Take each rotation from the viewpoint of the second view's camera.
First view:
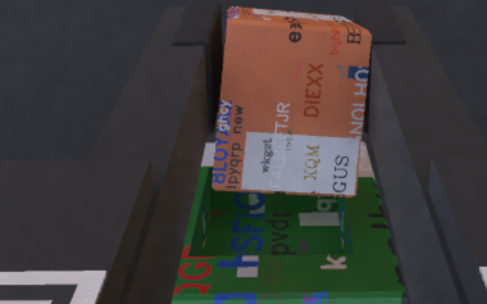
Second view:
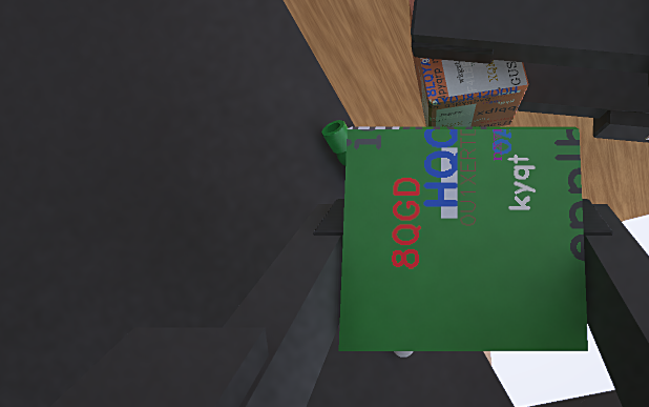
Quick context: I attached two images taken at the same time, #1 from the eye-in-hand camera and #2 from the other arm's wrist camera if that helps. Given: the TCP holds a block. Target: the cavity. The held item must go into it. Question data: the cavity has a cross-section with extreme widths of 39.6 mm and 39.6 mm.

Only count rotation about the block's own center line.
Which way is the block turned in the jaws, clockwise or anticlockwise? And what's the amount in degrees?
Clockwise, 5°
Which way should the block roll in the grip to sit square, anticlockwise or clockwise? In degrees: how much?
Anticlockwise, 5°
